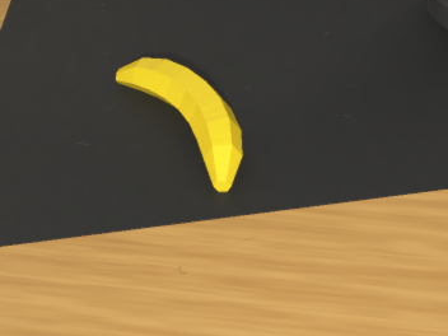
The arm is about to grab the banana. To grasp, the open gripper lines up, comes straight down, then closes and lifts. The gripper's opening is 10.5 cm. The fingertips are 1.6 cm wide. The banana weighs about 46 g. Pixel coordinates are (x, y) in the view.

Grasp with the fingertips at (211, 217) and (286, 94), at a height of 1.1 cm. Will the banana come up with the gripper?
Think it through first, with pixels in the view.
Way in: clear.
The fingers overlap it by 0.6 cm from their tips.
They meet a corner or a slope.
That's too steep for friction to hold.
Answer: No
